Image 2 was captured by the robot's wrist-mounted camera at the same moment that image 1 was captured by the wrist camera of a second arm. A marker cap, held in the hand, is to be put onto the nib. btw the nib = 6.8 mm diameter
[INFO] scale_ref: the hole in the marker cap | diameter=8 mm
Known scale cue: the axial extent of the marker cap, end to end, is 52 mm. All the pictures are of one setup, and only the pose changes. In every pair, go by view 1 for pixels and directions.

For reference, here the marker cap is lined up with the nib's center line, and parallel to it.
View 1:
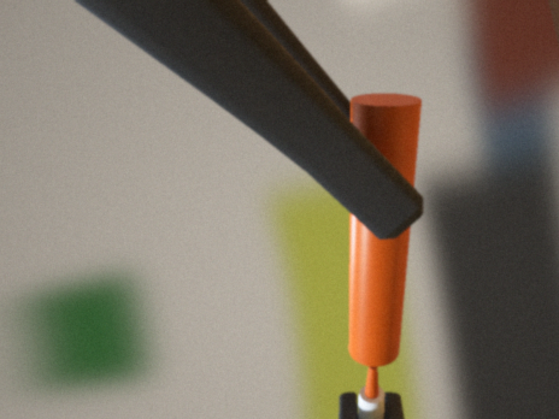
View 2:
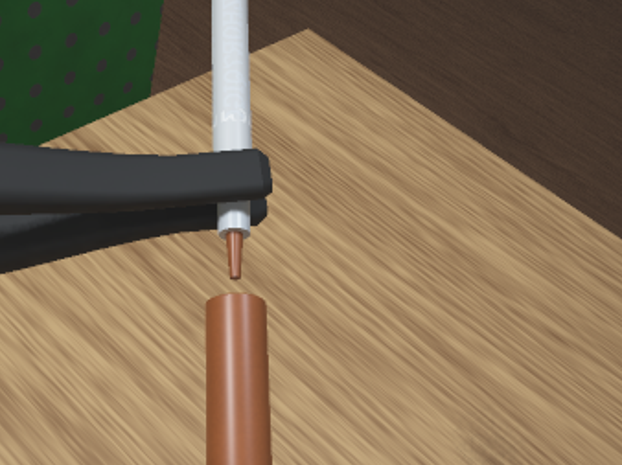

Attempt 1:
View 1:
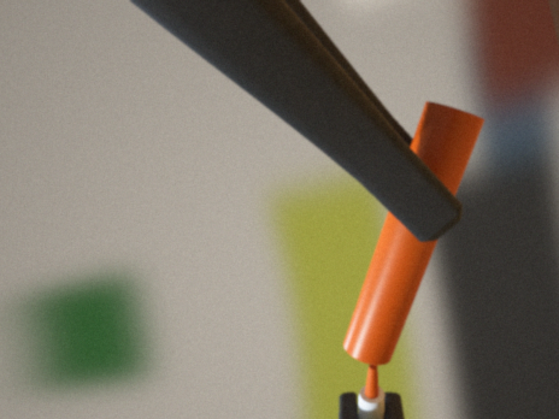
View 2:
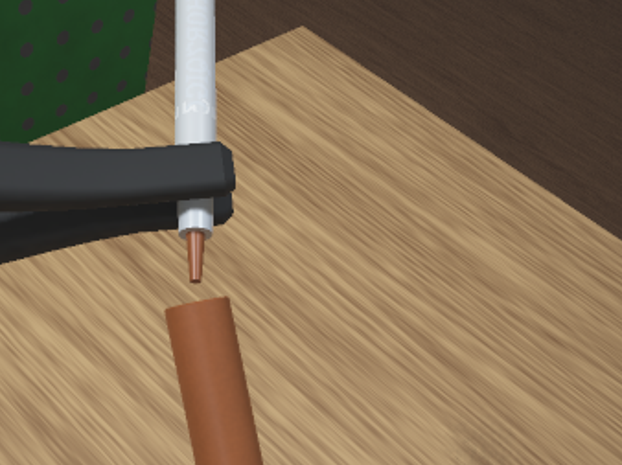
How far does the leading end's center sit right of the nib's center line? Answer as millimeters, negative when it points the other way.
-1.6

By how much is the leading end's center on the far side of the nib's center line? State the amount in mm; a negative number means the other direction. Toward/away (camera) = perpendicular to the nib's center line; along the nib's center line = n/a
0.0
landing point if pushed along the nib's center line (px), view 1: (366, 366)
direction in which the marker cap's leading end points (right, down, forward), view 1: [-0.29, 0.89, 0.35]
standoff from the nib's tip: 4.4 mm

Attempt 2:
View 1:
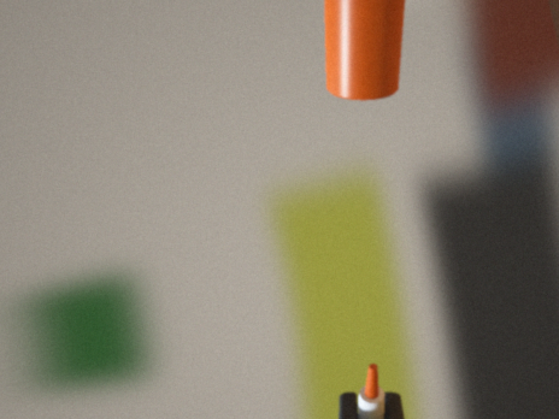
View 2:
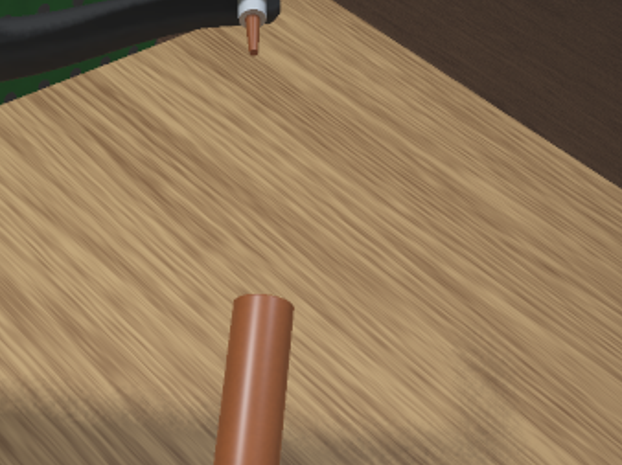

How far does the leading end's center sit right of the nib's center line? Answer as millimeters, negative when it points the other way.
-3.8

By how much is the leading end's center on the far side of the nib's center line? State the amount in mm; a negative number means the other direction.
-0.3
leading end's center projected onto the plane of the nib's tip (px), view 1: (356, 366)
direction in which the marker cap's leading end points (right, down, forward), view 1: [0.00, 0.76, 0.65]
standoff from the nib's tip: 58.9 mm

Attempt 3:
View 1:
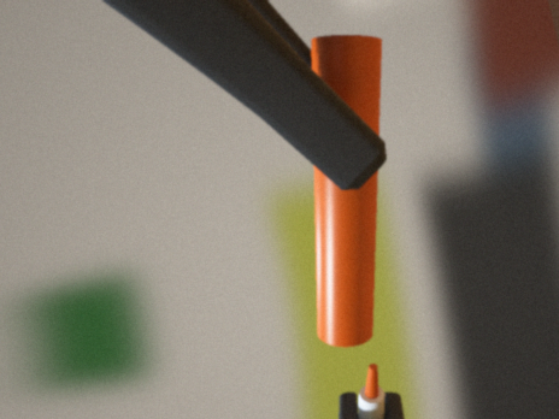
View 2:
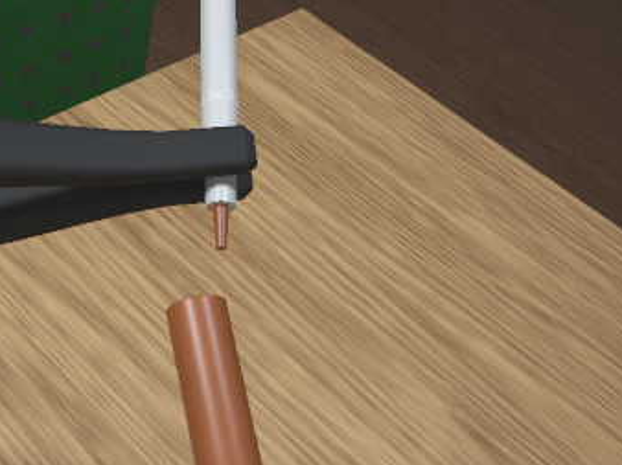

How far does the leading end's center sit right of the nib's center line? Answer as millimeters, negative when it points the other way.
-6.2

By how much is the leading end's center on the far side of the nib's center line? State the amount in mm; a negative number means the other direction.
-5.4
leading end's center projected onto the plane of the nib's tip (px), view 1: (345, 382)
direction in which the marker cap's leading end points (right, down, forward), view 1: [0.00, 0.93, 0.37]
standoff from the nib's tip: 13.7 mm

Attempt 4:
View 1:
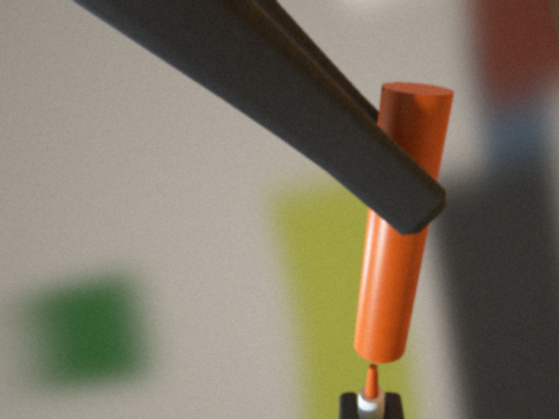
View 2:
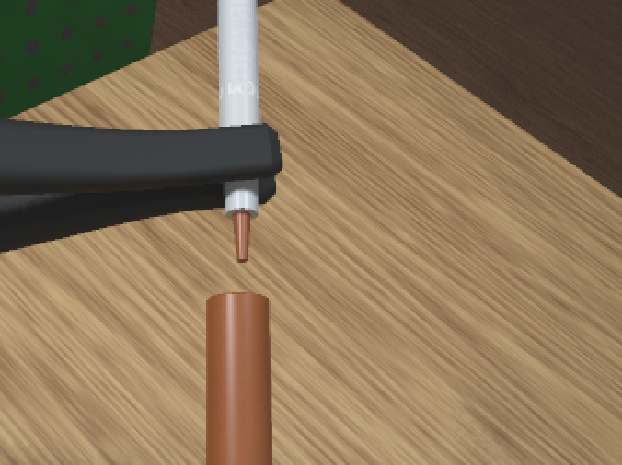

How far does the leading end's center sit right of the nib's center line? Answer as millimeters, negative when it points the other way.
1.1

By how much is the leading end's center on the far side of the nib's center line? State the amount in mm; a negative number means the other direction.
-0.8
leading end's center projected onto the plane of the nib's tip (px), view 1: (378, 369)
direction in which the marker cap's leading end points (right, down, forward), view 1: [-0.07, 0.83, 0.55]
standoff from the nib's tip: 6.8 mm
